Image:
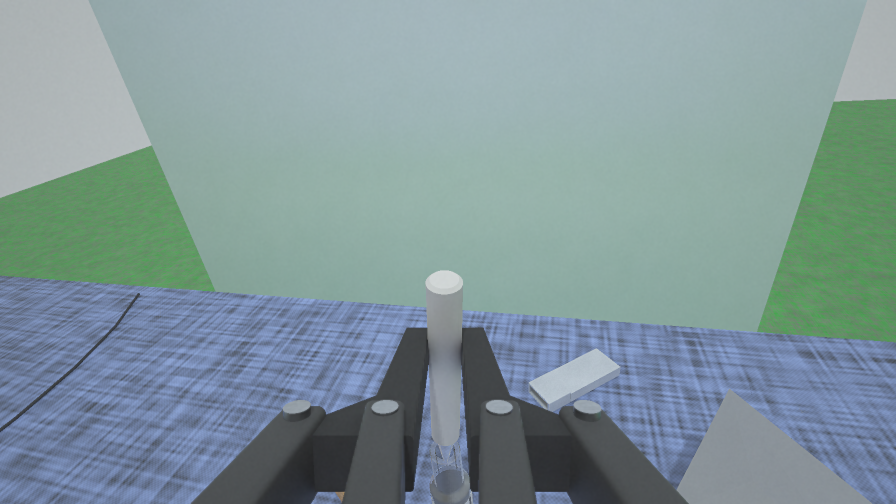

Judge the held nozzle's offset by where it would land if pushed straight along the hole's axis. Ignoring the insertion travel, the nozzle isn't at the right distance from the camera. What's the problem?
It's too close to the camera.
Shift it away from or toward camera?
Away
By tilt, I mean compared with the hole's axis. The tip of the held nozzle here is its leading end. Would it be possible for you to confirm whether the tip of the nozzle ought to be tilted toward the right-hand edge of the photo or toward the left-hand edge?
It ought to be tilted toward the right-hand edge.
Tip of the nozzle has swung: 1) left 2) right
1
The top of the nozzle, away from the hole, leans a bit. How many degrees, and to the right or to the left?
5° to the right
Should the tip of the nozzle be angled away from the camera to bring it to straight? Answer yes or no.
no
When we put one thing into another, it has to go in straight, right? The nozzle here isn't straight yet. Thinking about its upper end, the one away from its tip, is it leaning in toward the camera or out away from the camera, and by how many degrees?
In toward the camera, 6 degrees.
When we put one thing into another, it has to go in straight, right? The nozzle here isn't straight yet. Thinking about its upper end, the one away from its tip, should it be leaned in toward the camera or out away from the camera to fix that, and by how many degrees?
Out away from the camera, 6 degrees.
